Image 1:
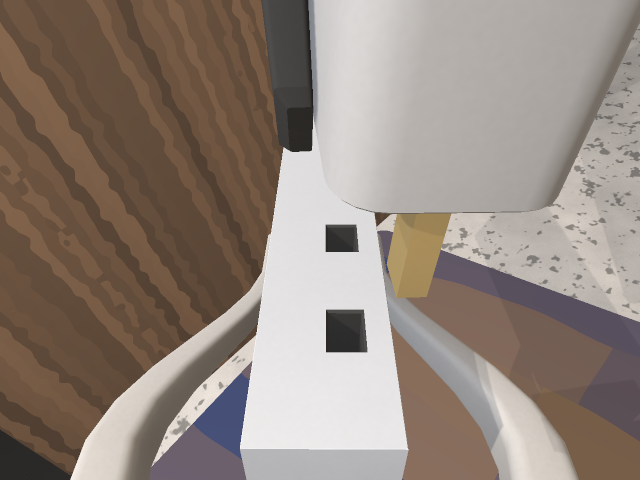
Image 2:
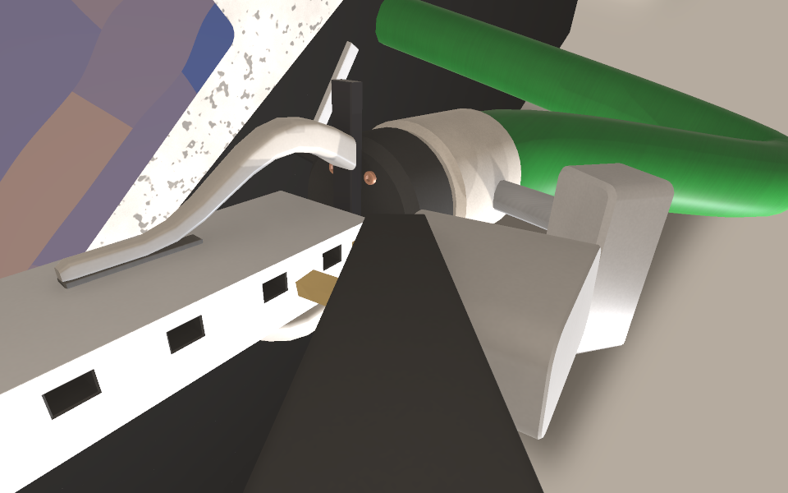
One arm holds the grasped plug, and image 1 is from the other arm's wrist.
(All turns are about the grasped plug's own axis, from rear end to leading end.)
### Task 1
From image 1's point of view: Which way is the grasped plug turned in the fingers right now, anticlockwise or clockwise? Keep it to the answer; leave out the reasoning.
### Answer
Anticlockwise
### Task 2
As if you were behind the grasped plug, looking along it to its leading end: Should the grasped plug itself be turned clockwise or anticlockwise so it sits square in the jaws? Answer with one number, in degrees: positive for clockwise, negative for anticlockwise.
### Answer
1.9
